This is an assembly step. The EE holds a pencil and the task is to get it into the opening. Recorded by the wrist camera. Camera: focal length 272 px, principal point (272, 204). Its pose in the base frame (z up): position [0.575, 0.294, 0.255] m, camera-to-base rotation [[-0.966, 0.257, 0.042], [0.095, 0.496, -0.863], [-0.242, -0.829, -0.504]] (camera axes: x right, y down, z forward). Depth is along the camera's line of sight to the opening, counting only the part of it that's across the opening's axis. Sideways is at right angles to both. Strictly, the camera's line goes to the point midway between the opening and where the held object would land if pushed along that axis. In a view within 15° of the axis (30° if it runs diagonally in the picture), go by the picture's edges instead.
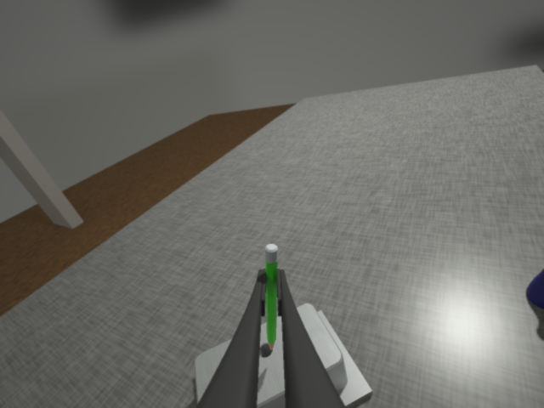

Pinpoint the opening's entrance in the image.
(265, 350)
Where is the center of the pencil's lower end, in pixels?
(271, 351)
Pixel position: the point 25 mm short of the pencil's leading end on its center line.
(271, 332)
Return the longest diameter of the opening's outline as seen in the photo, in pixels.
15
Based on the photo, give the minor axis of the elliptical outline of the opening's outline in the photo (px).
12
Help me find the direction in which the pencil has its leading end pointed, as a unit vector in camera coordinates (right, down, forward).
[0.00, 0.85, 0.52]
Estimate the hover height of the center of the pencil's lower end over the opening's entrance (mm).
9.8
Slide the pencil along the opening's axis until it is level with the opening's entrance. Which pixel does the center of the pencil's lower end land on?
(274, 358)
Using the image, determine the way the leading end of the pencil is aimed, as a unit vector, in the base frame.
[0.24, -0.03, -0.97]
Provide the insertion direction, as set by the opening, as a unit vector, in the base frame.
[0.00, 0.00, -1.00]
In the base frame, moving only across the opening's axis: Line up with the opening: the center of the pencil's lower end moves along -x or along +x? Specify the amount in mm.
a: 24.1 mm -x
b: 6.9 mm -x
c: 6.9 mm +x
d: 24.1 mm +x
c
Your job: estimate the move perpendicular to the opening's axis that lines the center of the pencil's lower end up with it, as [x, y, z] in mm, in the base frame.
[6.9, -8.7, 0.0]
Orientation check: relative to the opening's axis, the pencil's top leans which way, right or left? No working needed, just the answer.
right
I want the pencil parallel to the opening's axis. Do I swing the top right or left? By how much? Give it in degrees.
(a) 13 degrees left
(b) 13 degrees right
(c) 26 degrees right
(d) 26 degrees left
a
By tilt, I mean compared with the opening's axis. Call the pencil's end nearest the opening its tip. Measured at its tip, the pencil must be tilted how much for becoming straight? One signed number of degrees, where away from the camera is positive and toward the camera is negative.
-6°
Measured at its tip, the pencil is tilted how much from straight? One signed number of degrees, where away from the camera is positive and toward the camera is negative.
+6°
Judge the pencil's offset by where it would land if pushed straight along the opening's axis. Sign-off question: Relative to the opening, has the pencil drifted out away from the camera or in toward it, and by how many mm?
In toward the camera, 10.4 mm
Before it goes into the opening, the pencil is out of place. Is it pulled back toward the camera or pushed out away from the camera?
Pulled back
